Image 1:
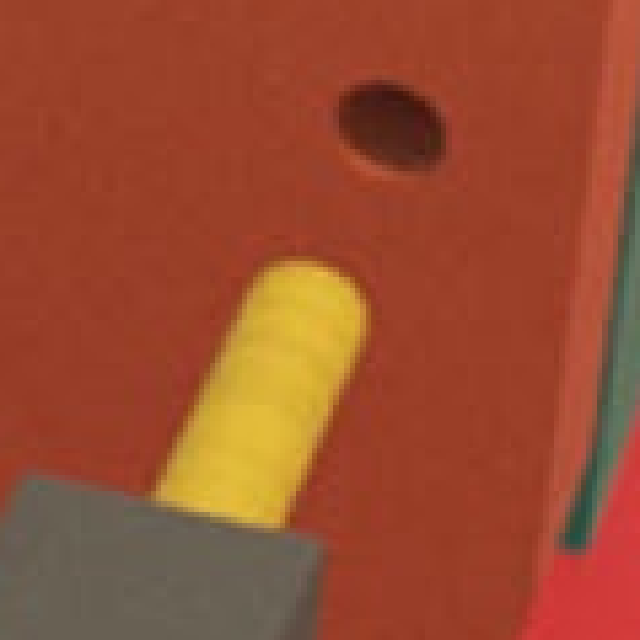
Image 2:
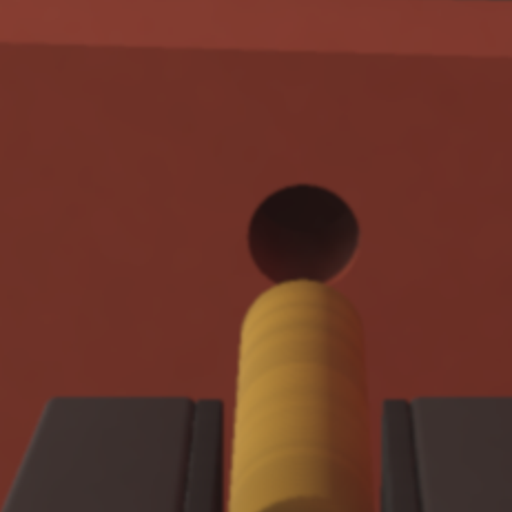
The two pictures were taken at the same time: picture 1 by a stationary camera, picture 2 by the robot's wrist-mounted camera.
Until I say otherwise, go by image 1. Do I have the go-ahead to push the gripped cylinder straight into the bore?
Yes. It's lined up and straight, so slide it straight in.
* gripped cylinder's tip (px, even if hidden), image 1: (309, 308)
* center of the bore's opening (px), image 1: (388, 132)
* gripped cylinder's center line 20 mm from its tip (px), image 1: (224, 495)
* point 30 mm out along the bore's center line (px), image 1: (270, 393)
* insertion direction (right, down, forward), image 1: [0.34, -0.54, 0.77]
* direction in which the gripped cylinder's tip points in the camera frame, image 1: [0.34, -0.54, 0.77]
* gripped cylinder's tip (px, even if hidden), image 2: (303, 335)
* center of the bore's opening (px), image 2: (303, 237)
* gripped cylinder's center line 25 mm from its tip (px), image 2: (302, 491)
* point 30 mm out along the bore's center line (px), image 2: (303, 388)
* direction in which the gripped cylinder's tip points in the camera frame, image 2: [-0.09, -0.34, 0.94]
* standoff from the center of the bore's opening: 20.7 mm
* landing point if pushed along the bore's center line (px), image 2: (303, 237)
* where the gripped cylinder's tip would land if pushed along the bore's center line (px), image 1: (389, 131)
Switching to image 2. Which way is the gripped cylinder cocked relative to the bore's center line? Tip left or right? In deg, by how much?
0°
